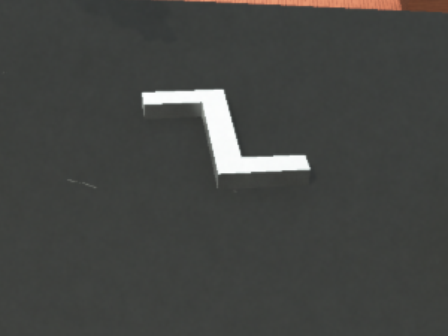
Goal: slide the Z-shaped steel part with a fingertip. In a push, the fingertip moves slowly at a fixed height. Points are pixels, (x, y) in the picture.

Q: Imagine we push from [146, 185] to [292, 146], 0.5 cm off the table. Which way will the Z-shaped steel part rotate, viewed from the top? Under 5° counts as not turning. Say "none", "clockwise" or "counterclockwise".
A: counterclockwise
